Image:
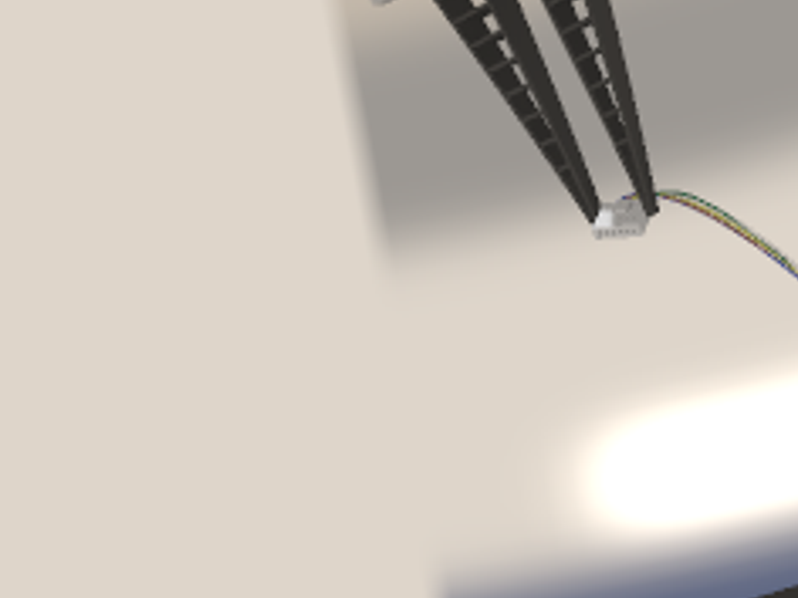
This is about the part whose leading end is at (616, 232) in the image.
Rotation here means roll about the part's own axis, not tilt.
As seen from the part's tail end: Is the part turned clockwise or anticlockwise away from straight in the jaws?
anticlockwise
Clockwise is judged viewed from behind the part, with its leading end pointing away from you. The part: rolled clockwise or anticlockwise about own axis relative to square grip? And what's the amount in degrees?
16 deg anticlockwise
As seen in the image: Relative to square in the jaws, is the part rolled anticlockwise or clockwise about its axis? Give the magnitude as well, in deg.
16 deg clockwise
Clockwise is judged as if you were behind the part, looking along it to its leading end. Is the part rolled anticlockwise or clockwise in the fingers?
anticlockwise
